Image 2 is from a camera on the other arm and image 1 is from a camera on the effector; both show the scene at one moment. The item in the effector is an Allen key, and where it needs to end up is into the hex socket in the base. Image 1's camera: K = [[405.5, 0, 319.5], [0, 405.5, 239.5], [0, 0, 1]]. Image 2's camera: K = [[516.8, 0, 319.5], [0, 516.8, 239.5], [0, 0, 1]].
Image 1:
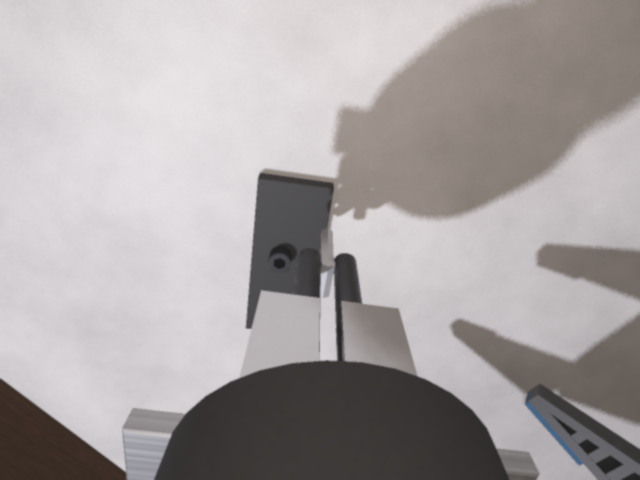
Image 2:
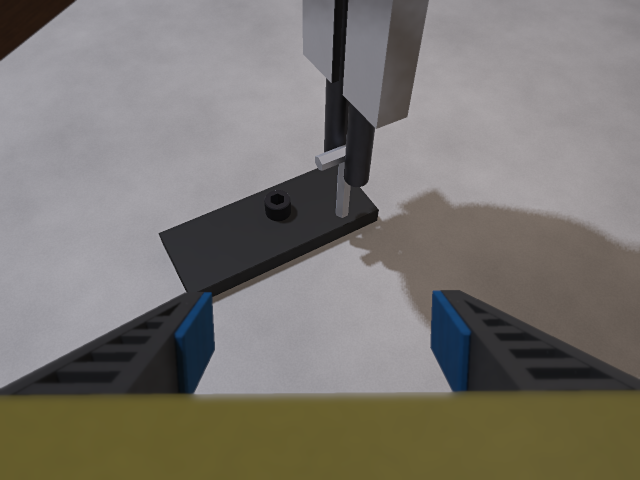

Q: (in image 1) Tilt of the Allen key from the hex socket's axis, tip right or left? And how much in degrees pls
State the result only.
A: Right, 1°
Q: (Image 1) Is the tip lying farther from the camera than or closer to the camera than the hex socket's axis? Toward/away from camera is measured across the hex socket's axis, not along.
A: Closer
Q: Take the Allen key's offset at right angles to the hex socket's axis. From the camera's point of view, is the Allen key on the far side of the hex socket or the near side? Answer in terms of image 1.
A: The near side
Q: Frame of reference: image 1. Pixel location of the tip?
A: x=326, y=233
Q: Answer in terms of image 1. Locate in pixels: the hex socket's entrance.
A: x=279, y=263
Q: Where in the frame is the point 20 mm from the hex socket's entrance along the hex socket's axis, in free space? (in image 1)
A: x=276, y=285
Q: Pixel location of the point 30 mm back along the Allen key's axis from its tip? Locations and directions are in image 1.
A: x=327, y=262
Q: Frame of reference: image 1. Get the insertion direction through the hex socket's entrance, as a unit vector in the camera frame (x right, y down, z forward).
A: [-0.01, -0.46, 0.89]
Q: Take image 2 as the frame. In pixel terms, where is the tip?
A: x=341, y=213
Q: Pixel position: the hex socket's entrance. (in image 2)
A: x=277, y=199
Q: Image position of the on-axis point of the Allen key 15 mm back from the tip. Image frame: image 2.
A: x=343, y=189
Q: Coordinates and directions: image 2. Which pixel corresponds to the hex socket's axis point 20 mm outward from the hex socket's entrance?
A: x=274, y=167
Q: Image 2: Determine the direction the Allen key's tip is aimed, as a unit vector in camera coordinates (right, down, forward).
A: [-0.02, 0.62, 0.78]
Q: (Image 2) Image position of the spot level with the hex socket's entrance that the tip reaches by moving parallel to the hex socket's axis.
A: x=341, y=213
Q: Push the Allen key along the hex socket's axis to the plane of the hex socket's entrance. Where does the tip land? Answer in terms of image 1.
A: x=326, y=232
